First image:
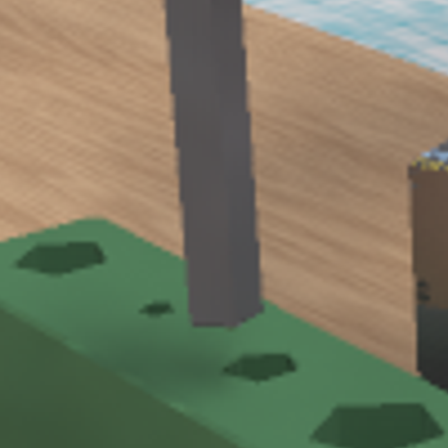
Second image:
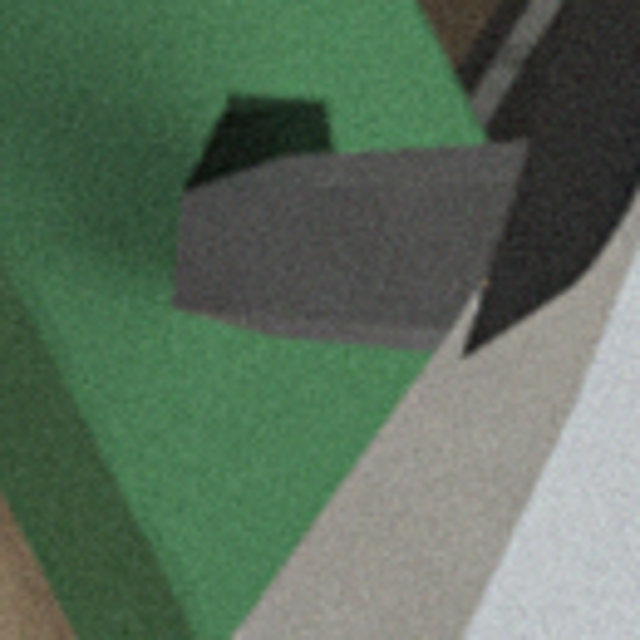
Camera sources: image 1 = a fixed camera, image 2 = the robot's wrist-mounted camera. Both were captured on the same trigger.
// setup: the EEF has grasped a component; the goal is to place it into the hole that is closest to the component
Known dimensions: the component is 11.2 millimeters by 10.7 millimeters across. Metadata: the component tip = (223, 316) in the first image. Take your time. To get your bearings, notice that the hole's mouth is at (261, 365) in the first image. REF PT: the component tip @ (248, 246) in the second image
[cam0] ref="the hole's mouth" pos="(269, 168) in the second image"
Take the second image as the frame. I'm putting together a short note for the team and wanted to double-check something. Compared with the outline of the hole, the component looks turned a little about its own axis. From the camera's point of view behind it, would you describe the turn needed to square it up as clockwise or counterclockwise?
Clockwise
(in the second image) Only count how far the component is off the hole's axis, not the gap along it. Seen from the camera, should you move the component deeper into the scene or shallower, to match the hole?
Deeper
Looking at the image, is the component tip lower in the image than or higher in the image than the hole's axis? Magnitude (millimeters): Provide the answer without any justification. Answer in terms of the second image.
lower, 5 mm
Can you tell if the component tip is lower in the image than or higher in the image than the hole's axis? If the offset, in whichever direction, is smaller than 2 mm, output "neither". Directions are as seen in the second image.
lower
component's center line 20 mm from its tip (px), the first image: (213, 186)
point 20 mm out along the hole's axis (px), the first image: (252, 238)
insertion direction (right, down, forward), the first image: [0.08, 0.89, 0.45]
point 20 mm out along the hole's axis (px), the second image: (387, 162)
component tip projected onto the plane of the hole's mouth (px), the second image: (193, 245)
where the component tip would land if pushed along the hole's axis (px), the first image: (228, 380)
